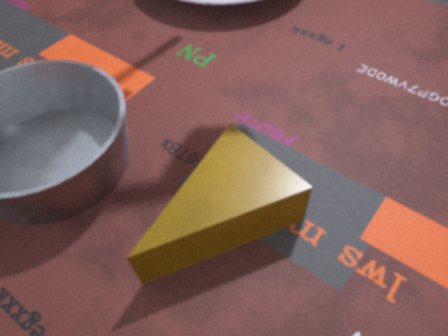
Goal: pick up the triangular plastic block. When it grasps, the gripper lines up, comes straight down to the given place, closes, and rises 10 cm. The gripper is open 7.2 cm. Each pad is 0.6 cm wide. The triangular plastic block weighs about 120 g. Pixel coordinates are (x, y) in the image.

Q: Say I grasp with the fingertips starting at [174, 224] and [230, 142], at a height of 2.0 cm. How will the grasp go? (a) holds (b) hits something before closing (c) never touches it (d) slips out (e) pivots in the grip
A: b
